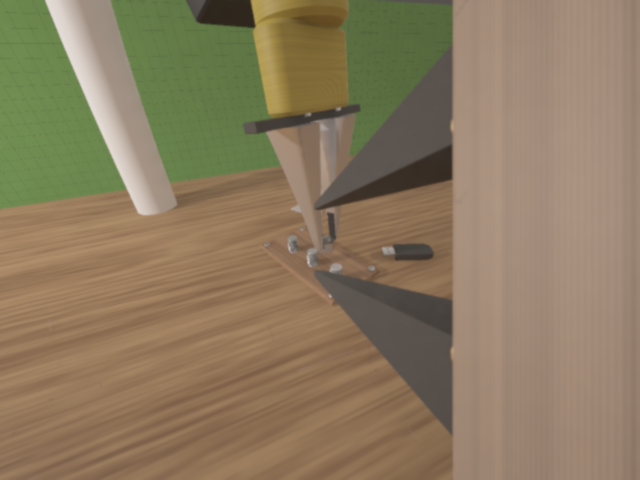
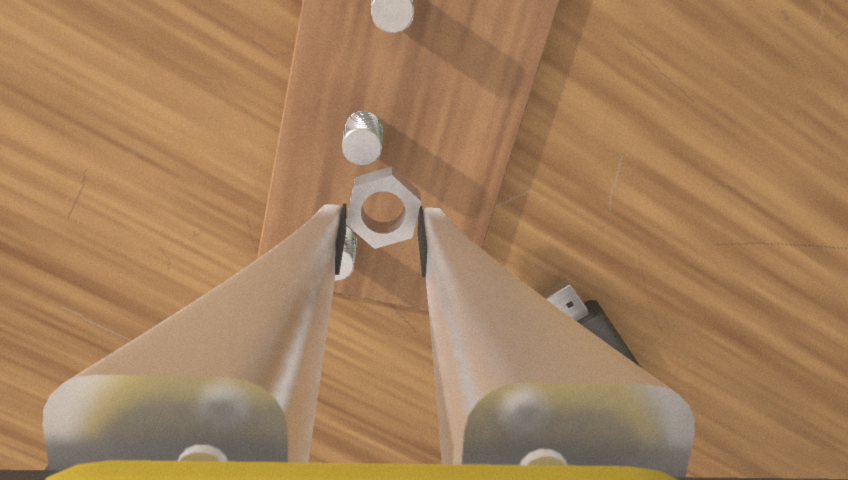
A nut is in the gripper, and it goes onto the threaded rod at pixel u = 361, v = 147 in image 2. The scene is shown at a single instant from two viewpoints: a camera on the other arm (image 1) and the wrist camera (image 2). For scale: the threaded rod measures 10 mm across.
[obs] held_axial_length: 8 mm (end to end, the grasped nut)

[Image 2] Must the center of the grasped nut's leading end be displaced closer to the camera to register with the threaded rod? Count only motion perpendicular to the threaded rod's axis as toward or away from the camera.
Yes
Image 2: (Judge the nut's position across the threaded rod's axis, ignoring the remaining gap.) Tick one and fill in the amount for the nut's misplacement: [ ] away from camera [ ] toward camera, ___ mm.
Away from camera, 11.9 mm
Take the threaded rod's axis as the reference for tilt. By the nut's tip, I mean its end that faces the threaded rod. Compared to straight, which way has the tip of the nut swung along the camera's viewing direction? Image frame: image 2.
Away from the camera
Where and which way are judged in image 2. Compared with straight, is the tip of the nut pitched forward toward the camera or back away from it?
The tip is pitched back away from the camera.
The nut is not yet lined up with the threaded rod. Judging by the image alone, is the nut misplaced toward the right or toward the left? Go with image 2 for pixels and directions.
Toward the right
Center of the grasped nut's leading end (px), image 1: (325, 248)
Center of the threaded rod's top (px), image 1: (312, 250)
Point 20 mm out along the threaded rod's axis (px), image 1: (310, 232)
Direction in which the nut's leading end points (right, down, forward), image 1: [0.11, 0.87, 0.49]
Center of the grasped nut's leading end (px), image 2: (383, 201)
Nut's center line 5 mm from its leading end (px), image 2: (383, 208)
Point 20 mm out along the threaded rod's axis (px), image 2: (358, 176)
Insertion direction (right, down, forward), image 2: [-0.04, -0.43, 0.90]
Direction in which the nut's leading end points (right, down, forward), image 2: [-0.04, -0.35, 0.94]
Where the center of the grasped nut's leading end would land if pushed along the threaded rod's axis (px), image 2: (383, 194)
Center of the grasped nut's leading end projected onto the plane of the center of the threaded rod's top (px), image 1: (326, 252)
